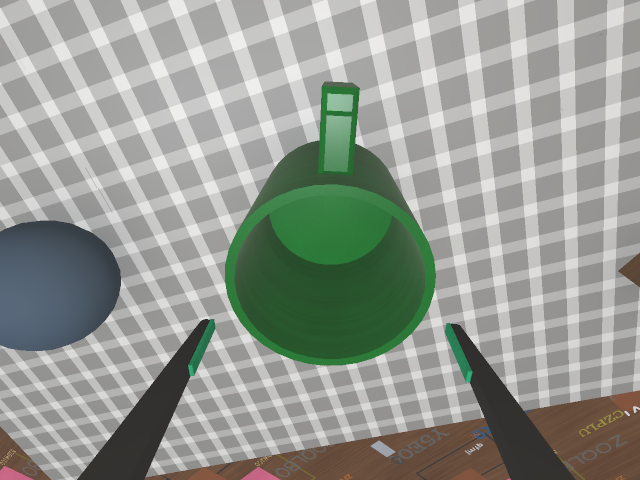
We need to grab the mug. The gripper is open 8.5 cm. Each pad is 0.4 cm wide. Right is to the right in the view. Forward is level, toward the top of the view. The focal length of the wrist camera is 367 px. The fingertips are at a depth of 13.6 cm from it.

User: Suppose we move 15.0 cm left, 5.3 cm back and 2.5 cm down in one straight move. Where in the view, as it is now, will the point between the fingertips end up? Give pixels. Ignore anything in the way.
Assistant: (29, 373)

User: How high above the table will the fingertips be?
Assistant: 5.8 cm

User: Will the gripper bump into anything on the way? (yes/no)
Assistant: yes

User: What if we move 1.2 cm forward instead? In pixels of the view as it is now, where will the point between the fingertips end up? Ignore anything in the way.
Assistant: (329, 297)

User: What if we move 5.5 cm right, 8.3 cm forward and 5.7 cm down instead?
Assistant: (467, 77)

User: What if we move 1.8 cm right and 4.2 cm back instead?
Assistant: (371, 407)

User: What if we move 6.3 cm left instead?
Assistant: (160, 322)
